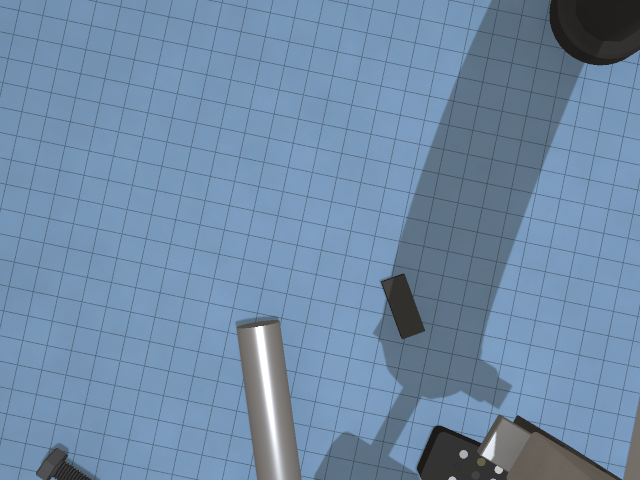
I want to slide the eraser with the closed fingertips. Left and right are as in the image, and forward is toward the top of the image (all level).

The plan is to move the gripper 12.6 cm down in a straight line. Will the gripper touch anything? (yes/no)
no
